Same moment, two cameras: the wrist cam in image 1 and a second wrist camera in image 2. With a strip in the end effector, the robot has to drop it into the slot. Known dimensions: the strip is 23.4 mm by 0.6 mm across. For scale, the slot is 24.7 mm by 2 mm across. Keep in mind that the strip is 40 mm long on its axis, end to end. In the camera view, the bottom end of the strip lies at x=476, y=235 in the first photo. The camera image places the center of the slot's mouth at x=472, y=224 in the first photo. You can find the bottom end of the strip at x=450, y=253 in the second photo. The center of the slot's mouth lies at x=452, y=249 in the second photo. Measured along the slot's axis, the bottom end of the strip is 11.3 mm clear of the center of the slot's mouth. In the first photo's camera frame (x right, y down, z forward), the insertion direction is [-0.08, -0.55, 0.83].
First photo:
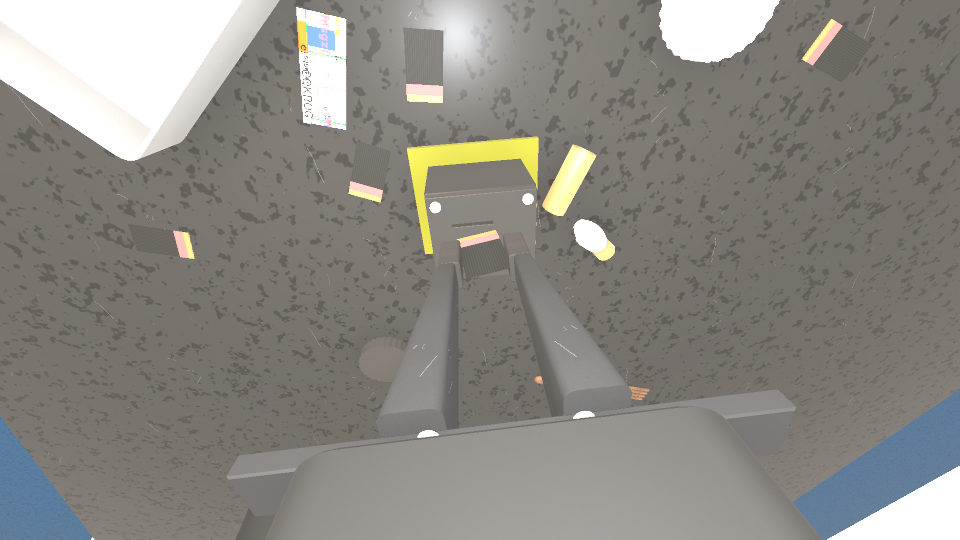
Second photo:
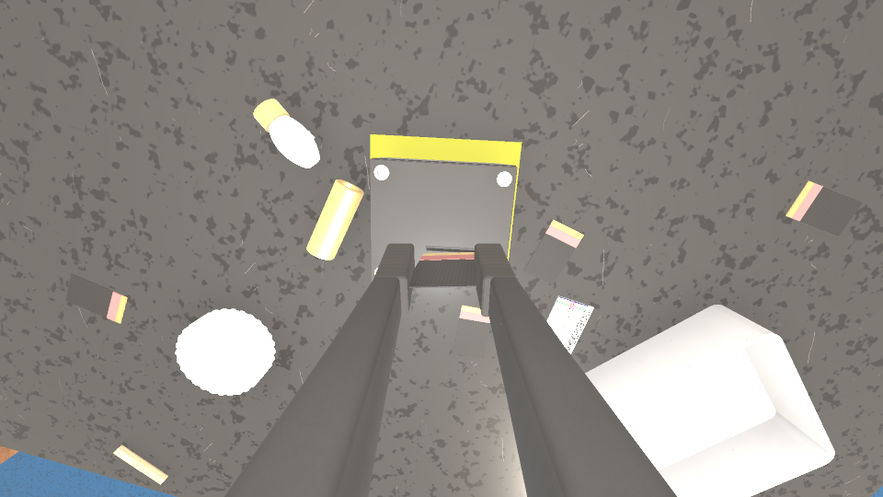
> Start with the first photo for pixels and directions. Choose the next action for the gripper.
Tilt the strip's tail end 5 degrees left, pivoting on its leading end. Twist it 6 degrees clockwise, as seen from its tail end. Move the strip 1.4 mm left and 1.5 mm to the near side. Then guide it straight in.

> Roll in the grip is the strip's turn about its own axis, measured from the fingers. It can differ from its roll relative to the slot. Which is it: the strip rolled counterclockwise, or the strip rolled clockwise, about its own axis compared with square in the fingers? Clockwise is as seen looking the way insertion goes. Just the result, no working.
counterclockwise

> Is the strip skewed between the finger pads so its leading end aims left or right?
left

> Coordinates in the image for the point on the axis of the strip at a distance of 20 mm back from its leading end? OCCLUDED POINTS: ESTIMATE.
x=482, y=252

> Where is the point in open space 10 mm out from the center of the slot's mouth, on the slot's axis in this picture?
x=473, y=232

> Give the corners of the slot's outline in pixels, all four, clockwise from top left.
x=451, y=224, x=492, y=221, x=492, y=224, x=452, y=227

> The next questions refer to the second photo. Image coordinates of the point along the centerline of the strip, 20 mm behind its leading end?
x=445, y=267

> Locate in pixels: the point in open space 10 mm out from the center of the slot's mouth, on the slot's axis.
x=453, y=255

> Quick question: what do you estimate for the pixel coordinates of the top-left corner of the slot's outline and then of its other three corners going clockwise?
x=426, y=246, x=479, y=249, x=478, y=253, x=426, y=250

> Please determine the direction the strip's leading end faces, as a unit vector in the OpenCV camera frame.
[0.11, -0.26, 0.96]

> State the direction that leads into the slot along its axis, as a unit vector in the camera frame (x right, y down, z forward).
[0.02, -0.27, 0.96]

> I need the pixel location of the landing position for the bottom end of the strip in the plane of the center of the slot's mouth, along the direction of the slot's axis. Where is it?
x=449, y=246

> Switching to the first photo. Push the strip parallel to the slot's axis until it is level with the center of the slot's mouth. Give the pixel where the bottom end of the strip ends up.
x=475, y=226
